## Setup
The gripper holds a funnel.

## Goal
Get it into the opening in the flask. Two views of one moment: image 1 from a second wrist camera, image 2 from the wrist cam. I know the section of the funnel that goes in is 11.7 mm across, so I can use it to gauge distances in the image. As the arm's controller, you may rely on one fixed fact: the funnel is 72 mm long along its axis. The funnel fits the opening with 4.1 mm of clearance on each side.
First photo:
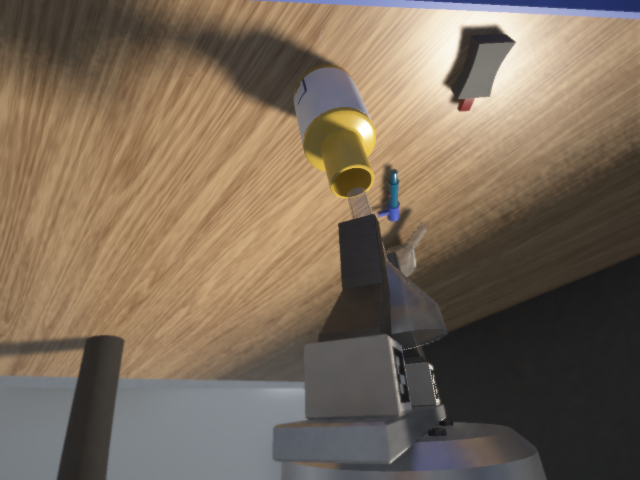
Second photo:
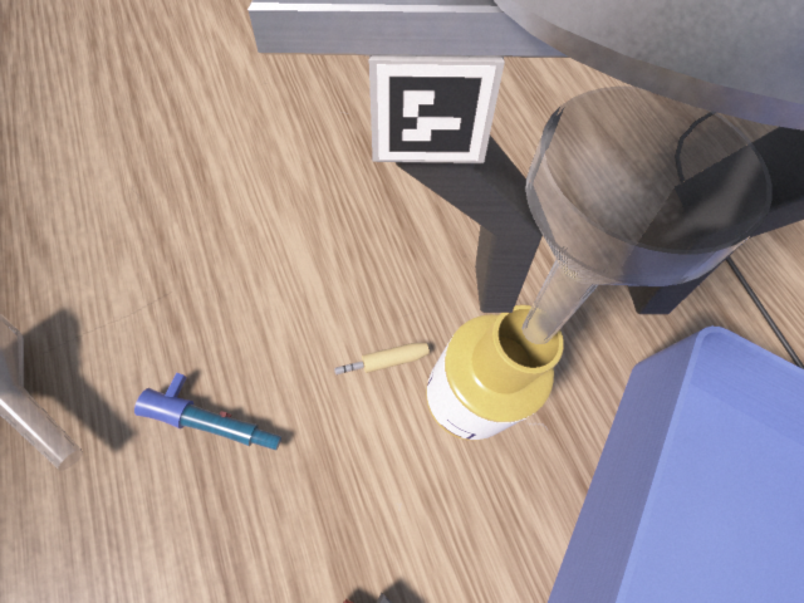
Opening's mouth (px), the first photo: x=352, y=183
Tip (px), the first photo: x=356, y=193
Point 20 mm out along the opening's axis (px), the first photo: x=361, y=212
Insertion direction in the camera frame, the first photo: [-0.16, -0.80, 0.58]
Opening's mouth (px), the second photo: x=528, y=337
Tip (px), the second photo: x=537, y=330
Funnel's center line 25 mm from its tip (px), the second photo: x=564, y=291
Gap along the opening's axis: 7.8 mm
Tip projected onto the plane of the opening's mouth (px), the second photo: x=528, y=338
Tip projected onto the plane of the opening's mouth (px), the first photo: x=353, y=182
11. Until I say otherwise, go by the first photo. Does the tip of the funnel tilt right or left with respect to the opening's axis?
Right
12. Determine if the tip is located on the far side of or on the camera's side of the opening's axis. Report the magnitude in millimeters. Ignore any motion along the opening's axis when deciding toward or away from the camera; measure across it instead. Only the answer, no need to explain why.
0.0 mm
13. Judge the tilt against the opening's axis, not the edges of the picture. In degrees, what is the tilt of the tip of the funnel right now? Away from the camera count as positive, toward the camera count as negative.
-5.1°
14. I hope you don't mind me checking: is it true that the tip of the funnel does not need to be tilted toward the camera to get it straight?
Yes
